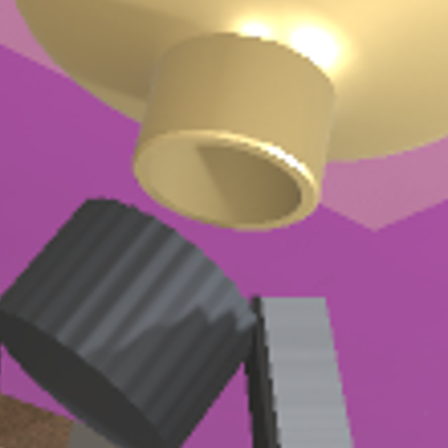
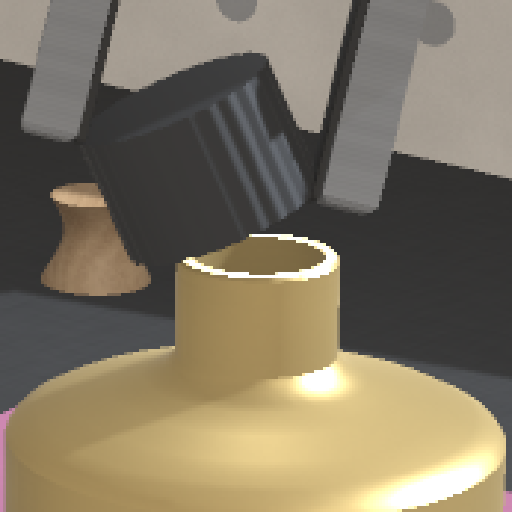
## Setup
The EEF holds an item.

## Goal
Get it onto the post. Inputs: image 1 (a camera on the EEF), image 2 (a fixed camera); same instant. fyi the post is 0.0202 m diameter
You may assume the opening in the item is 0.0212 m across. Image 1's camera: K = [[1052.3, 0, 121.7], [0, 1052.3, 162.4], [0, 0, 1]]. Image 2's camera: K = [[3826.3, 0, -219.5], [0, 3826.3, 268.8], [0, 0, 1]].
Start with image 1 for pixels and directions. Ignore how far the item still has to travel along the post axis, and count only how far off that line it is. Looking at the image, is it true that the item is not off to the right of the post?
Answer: Yes

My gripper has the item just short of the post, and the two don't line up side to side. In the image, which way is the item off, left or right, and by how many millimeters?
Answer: Left, 3.9 mm

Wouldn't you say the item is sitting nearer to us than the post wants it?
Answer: No

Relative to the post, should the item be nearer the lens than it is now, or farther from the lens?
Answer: Nearer

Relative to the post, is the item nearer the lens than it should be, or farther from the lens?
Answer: Farther

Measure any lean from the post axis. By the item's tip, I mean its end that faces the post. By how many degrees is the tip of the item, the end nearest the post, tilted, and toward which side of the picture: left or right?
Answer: 24° to the right

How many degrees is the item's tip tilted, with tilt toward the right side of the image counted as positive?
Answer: 24°
